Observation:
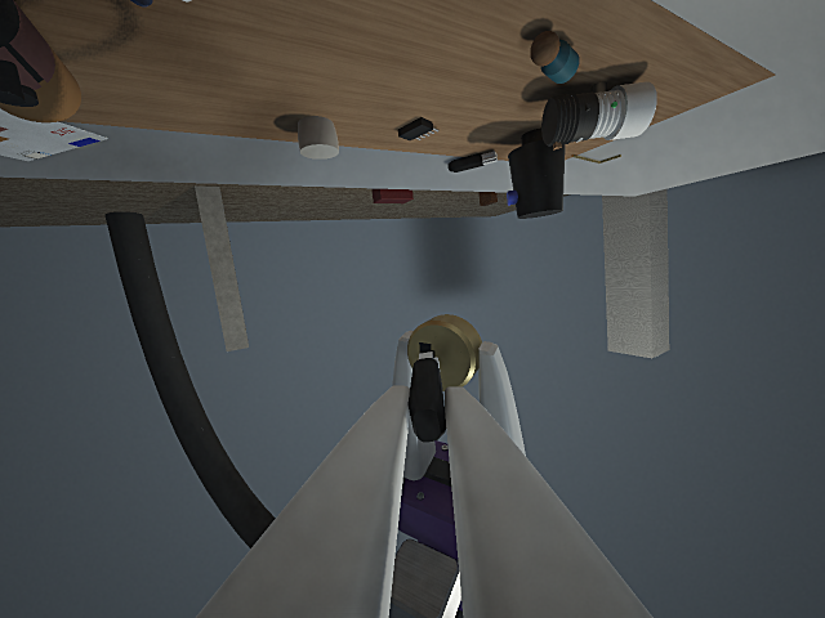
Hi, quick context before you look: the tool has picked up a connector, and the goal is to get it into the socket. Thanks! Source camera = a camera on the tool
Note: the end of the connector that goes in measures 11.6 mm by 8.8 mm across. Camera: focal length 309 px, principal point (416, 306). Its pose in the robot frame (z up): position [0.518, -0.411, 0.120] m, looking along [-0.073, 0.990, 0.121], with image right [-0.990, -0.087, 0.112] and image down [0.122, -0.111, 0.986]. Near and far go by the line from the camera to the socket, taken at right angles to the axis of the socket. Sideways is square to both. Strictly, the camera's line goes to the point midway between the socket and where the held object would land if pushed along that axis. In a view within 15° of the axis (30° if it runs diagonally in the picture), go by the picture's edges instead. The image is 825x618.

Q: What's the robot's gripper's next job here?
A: Swing the connector's back end 16° toward the top of the picture and 20° further from the camera, pivoting on its tip. Roll it 11° clockwise, as seen from its back end. Shift the connector 4.6 mm toward the top of the picture and 3.5 mm further from the camera. Then guide it straight in.
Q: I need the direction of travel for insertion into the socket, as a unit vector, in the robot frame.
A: [-0.55, 0.84, -0.04]
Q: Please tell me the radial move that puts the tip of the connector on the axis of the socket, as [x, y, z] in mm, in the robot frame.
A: [4.7, 3.0, -1.8]
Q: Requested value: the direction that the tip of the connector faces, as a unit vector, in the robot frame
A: [-0.13, 0.99, -0.06]
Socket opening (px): (425, 353)
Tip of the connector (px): (427, 363)
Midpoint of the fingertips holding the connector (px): (427, 398)
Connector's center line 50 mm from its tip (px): (427, 418)
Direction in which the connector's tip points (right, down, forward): [0.04, -0.19, 0.98]
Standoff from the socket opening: 8.8 mm
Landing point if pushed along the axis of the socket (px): (435, 357)
